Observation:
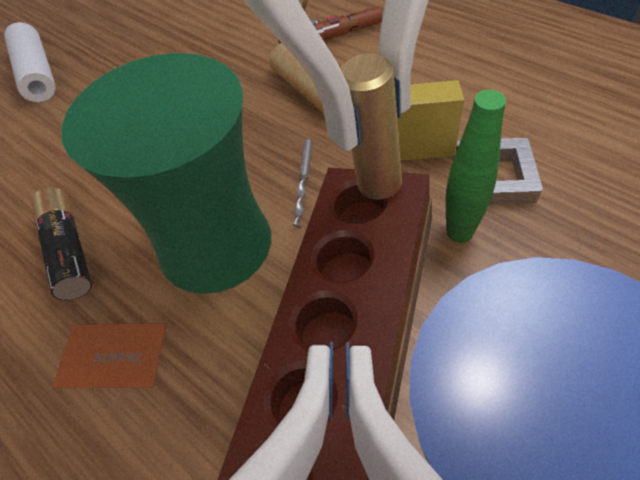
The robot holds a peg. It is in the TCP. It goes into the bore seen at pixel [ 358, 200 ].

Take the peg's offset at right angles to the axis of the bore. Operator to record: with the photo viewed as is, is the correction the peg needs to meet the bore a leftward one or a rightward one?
Leftward
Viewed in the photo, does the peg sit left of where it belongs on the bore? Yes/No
No
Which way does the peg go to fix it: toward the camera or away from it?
Toward the camera, 5.9 mm.
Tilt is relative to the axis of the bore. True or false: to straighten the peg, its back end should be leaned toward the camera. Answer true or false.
false
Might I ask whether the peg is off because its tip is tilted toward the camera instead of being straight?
No
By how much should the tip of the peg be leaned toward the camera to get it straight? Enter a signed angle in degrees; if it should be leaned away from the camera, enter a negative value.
2°
